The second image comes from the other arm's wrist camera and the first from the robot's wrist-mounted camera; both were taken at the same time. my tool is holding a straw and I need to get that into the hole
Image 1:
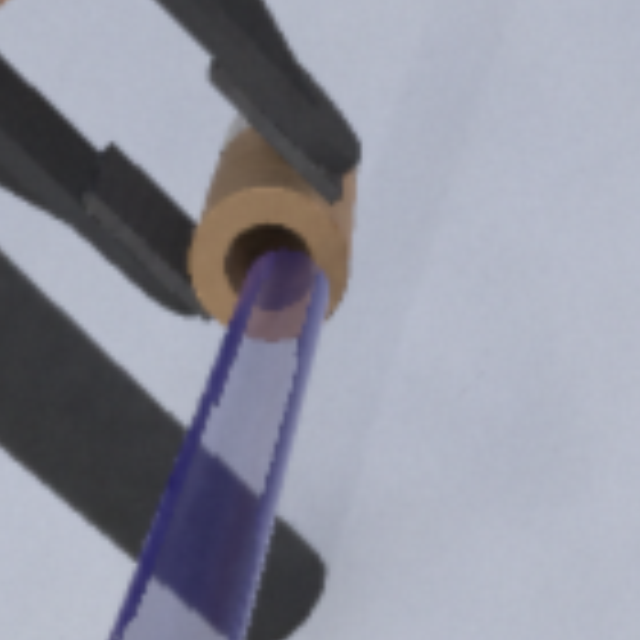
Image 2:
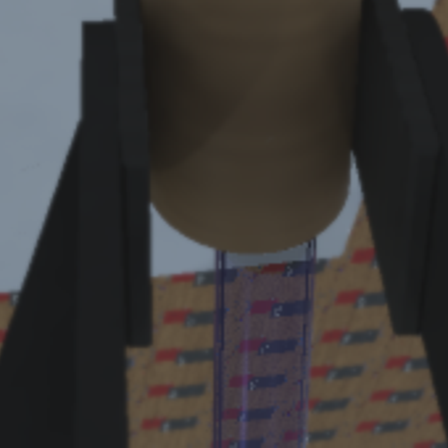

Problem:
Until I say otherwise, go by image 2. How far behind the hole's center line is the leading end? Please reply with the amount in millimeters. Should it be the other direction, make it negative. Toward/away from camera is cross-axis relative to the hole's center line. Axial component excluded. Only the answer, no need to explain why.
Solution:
1.8

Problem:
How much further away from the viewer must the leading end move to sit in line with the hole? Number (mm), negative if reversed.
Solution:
-1.8

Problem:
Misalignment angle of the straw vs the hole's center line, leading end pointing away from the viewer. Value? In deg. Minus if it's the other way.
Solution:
2.9

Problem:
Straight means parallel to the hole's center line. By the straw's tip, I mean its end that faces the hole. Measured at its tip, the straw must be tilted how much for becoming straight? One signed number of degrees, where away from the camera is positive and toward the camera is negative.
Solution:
-2.9°
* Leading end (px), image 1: [286, 291]
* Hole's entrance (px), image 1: [269, 267]
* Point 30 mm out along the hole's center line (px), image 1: [250, 361]
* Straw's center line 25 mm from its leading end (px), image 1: [262, 368]
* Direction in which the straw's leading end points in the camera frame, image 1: [0.07, -0.49, 0.87]
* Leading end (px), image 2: [265, 234]
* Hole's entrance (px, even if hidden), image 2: [246, 173]
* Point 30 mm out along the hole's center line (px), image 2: [241, 391]
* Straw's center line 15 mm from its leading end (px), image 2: [262, 347]
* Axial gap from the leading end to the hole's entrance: 9.6 mm
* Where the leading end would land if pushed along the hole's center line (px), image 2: [267, 160]
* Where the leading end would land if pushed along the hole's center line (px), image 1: [291, 264]

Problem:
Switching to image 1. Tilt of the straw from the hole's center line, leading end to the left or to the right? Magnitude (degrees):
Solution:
Right, 2.7°
